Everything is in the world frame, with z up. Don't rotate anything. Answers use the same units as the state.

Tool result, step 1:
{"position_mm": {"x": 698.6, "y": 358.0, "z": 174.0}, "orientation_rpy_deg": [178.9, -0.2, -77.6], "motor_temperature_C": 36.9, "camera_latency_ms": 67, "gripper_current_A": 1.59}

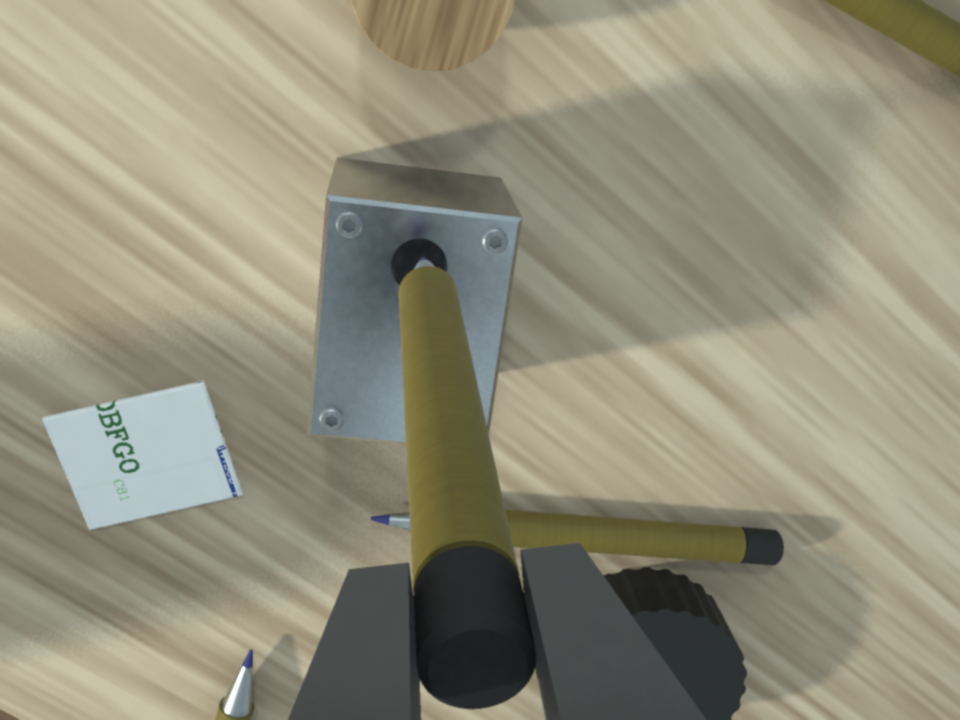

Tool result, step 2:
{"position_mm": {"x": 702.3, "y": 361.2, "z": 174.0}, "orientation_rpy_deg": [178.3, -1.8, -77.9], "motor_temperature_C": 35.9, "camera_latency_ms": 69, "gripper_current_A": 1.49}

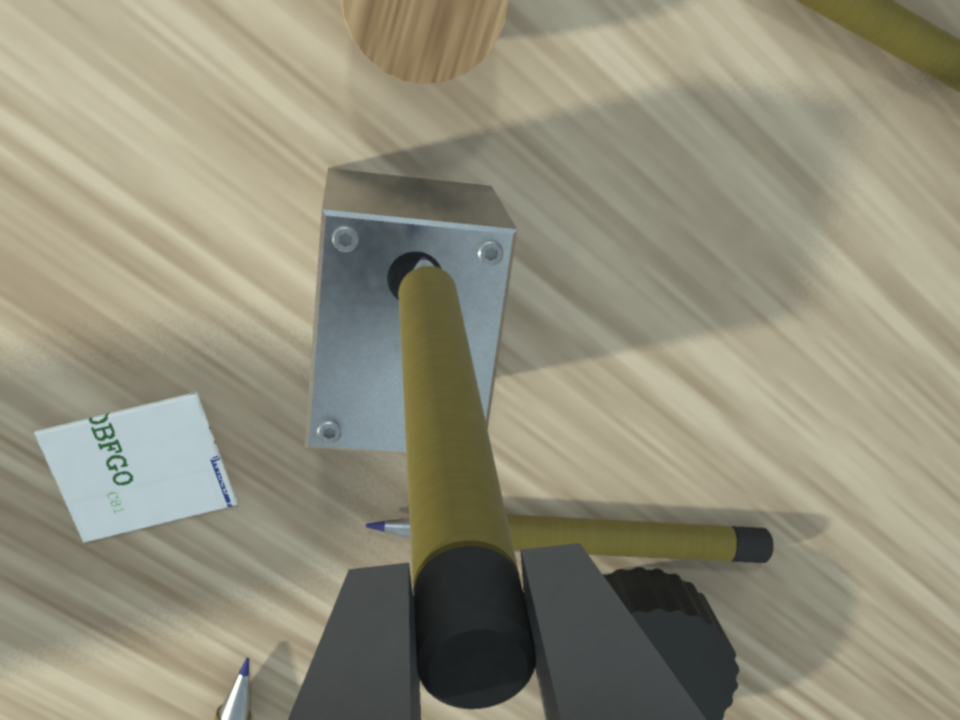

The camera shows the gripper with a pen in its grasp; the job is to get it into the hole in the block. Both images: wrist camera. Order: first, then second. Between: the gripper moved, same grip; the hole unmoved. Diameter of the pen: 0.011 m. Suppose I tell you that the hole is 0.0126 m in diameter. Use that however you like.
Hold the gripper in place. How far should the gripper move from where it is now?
{"x": 0.0, "y": 0.0, "z": 0.0}
